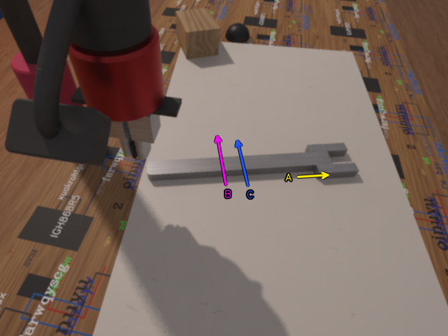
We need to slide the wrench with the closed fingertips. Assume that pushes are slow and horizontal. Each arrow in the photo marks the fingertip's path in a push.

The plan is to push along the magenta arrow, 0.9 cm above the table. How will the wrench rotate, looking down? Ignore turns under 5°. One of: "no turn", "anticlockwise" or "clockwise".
clockwise
